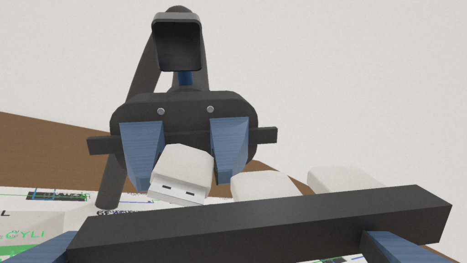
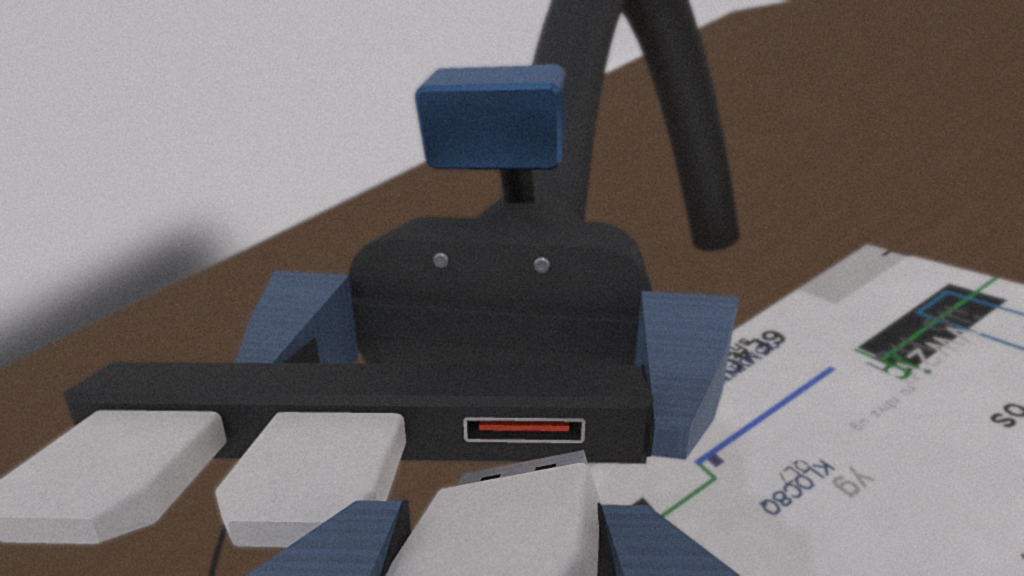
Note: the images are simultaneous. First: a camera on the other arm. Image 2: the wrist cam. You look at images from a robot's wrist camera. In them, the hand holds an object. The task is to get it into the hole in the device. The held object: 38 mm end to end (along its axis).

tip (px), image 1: (175,201)
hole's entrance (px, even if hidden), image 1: (172,222)
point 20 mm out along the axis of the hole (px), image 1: (176,192)
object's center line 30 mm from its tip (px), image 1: (188,159)
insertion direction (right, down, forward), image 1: [0.15, 0.32, -0.94]
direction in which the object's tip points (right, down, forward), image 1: [-0.04, 0.50, -0.86]
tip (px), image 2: (525,472)
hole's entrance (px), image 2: (524,430)
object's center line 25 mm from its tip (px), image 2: (495,557)
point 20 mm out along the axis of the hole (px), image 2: (525,497)
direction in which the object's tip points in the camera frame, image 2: [0.22, -0.14, 0.97]
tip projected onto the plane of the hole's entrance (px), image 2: (524,430)
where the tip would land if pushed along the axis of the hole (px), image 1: (172,222)
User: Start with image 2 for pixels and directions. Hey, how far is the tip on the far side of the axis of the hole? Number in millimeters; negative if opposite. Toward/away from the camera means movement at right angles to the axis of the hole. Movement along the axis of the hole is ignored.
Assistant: 0.0
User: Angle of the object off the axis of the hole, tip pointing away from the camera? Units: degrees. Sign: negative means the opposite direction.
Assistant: +12
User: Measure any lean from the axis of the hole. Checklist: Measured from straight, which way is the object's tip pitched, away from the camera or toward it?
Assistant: The tip is pitched 12° away from the camera.
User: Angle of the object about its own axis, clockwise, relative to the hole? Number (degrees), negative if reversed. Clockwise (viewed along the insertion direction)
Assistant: -19
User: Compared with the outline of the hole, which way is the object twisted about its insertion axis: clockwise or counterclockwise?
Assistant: It's twisted counterclockwise.
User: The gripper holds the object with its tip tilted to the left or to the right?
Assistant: The tip is tilted to the right.
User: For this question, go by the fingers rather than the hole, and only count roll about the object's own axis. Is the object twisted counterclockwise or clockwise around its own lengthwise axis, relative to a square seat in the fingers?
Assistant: counterclockwise
